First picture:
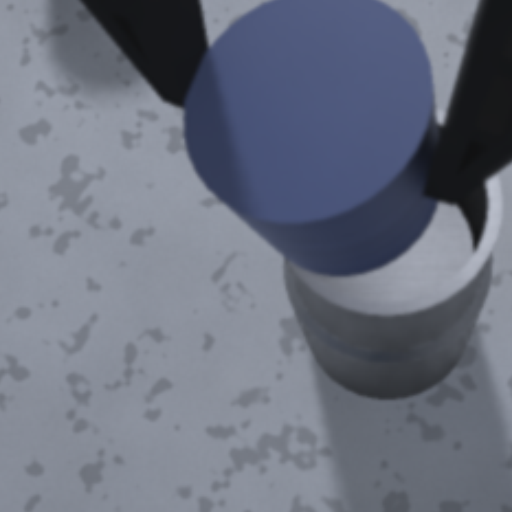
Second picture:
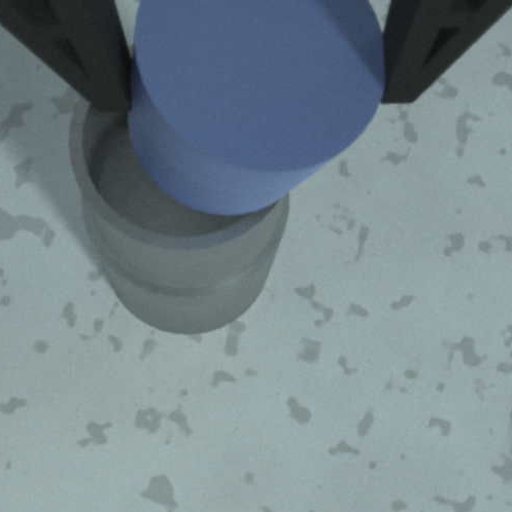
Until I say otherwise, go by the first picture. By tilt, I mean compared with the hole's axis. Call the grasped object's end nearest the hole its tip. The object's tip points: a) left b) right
b
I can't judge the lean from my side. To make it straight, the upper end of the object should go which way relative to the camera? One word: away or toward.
toward
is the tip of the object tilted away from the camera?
no
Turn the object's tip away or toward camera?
away
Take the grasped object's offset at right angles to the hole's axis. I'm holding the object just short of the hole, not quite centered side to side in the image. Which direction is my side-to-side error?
Leftward.
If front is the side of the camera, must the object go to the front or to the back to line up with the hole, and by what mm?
To the front, 1.7 mm.
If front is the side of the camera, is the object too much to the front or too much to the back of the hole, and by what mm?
Too much to the back, 1.7 mm.
